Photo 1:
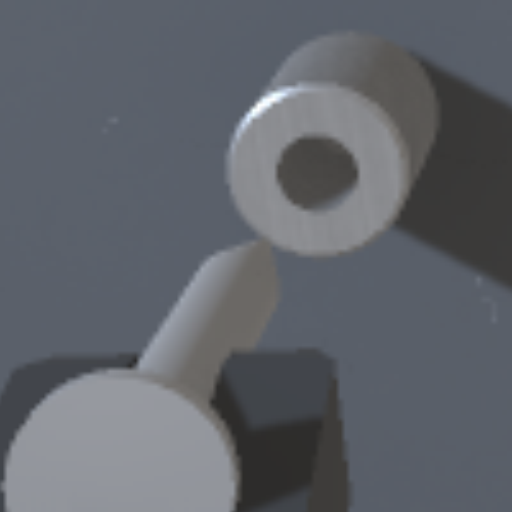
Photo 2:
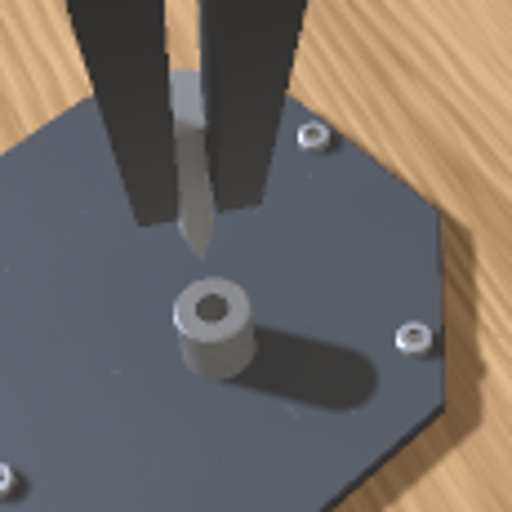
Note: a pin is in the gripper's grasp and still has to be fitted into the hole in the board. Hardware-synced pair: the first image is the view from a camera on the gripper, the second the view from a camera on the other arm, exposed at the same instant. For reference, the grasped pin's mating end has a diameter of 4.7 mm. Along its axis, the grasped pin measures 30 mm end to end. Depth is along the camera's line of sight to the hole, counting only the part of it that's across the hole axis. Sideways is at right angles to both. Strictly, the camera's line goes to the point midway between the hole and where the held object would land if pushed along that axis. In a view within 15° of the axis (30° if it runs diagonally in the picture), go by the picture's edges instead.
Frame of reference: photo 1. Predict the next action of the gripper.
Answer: Tilt the pin's back end 2.1 deg to the far side, pivoting on its tip. Shift the pin 0.5 mm right. Then slide it straight in.
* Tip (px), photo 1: (264, 243)
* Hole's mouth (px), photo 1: (317, 173)
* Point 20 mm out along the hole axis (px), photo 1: (238, 305)
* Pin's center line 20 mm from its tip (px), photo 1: (176, 390)
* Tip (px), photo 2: (200, 258)
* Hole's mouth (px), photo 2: (212, 308)
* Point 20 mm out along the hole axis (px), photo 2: (198, 225)
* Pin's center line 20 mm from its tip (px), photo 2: (187, 159)
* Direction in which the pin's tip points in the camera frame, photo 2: [0.03, 0.51, 0.86]
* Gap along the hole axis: 12.3 mm
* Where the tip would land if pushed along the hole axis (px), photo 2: (209, 306)
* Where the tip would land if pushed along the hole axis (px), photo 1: (310, 167)
